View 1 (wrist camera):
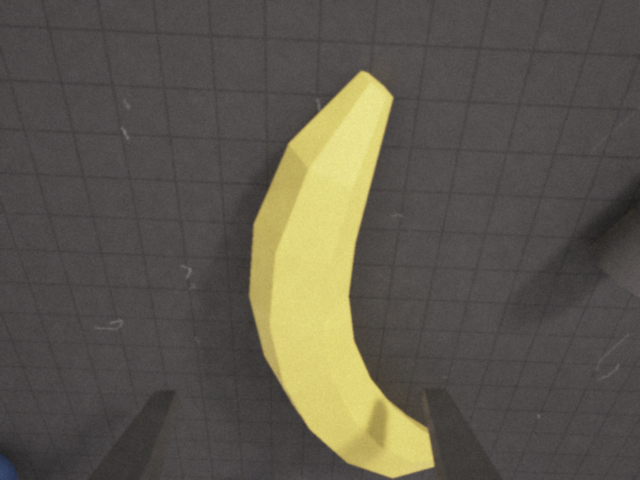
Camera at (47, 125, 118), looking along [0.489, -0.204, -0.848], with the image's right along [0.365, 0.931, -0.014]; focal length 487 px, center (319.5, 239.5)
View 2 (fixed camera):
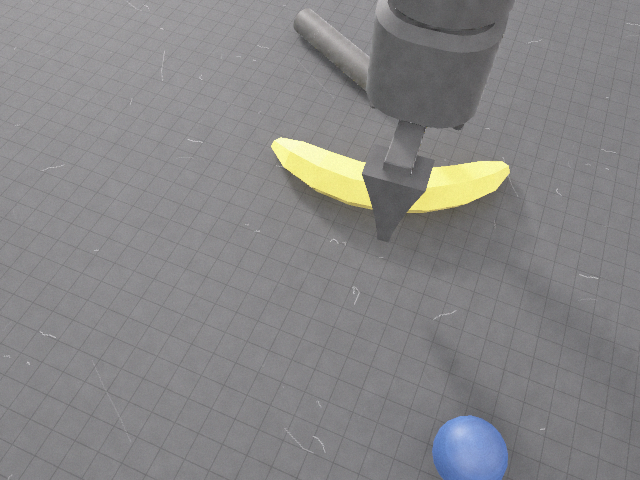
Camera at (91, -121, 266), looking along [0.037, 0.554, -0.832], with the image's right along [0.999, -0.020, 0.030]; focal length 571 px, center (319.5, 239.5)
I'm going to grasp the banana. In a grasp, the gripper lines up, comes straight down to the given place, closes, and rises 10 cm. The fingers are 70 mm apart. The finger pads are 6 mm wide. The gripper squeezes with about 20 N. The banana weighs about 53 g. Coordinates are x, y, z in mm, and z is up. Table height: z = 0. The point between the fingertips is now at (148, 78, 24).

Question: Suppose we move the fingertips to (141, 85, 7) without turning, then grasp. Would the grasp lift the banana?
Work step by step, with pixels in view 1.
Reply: Open fingertips: (201, 331) and (430, 329)
Their height above the table: 7 mm
Way in: clear.
The fingers overlap it by 17 mm from their tips.
Width at the pads: 28 mm
Once gripped, the pads press on it about 10° from head-on.
Weight: about 53 g
Center of mass: (334, 341), 6 mm horizontally from the middle of where it's gripped
The pads can hold that.
Answer: Yes.
